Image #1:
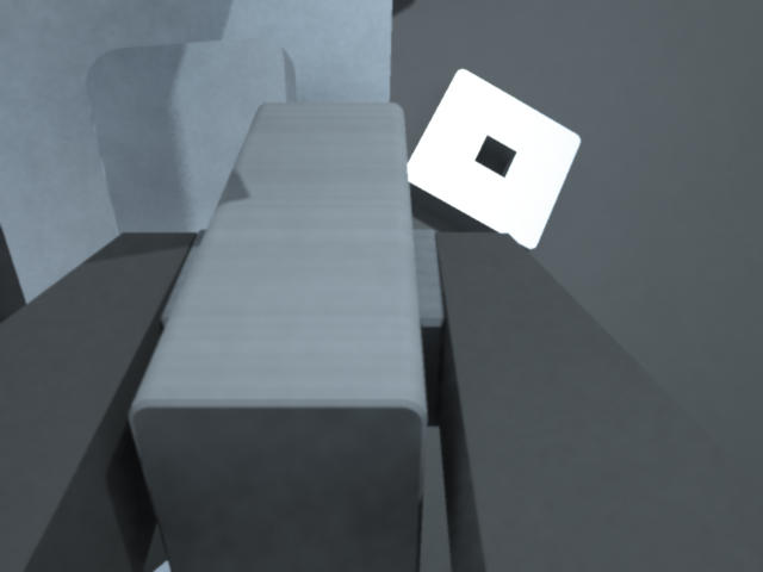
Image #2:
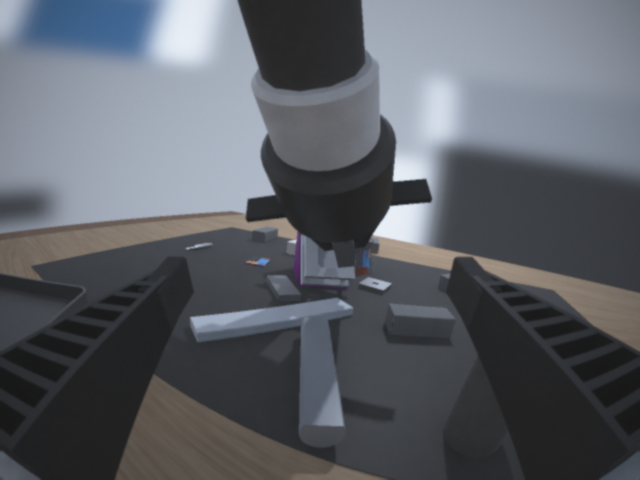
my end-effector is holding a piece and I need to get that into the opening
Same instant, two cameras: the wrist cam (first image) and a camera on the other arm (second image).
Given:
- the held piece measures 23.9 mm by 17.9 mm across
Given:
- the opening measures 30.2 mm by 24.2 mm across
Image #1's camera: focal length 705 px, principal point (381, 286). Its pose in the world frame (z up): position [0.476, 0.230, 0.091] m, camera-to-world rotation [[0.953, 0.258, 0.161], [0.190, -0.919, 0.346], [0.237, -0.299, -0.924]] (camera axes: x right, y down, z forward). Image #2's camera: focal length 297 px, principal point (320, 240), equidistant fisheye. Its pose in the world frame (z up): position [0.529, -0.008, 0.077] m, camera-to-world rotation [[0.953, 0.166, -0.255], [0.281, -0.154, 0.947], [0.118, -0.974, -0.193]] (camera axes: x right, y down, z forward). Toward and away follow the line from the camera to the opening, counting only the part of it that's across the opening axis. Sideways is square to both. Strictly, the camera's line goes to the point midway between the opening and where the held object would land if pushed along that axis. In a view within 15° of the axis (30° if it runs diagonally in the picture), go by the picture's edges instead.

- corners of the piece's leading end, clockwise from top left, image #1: (255, 101), (404, 101), (401, 269), (272, 269)
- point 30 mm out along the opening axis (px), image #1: (256, 294)
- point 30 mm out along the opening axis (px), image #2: (337, 240)
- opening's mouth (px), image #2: (329, 253)
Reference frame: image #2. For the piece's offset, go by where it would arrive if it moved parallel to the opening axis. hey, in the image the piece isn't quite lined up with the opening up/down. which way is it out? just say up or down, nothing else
down
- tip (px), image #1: (333, 191)
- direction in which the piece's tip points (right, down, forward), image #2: [0.14, 0.46, 0.87]
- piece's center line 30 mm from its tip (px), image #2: (343, 242)
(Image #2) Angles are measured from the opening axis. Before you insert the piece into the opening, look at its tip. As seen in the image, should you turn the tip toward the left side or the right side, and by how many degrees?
The left side, 20.4 degrees
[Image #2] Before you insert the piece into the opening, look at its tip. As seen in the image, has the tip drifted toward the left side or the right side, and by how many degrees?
The right side, 20.4 degrees
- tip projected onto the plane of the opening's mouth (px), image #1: (322, 175)
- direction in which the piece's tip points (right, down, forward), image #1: [0.00, -0.55, 0.83]
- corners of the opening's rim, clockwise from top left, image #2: (317, 239), (340, 241), (342, 268), (318, 267)
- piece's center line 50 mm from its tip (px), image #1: (293, 505)
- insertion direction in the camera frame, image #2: [-0.21, 0.46, 0.86]
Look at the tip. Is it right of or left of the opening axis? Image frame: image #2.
right
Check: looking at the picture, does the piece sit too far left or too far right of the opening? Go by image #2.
Too far right
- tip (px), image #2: (346, 256)
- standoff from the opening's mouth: 5.2 mm
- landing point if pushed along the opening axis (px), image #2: (344, 258)
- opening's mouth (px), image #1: (205, 165)
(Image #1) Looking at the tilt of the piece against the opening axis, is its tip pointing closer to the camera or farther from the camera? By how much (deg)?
farther, 8.5°
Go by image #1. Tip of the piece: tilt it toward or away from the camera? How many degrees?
Toward, 8.5°
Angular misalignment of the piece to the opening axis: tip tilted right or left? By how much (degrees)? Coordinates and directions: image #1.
right, 18.6°
